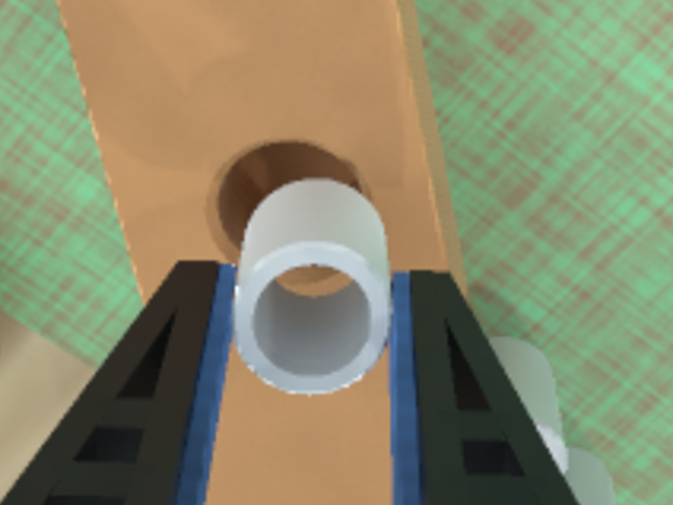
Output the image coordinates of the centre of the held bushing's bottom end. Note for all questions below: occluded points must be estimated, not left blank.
[315, 247]
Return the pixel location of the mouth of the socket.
[289, 212]
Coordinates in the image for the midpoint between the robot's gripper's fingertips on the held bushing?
[313, 290]
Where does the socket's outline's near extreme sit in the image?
[299, 147]
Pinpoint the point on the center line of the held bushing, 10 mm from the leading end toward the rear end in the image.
[313, 295]
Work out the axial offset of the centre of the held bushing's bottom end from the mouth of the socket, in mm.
3.7
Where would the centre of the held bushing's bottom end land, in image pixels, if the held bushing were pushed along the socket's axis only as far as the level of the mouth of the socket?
[317, 225]
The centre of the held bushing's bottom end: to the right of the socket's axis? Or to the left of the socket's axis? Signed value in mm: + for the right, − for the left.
3.1
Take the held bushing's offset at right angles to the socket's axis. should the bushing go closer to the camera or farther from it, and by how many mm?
closer to the camera, 1.1 mm
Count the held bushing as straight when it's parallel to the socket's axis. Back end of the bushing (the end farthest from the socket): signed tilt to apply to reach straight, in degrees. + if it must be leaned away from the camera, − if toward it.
10°
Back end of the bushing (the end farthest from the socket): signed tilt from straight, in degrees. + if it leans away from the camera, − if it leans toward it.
-10°
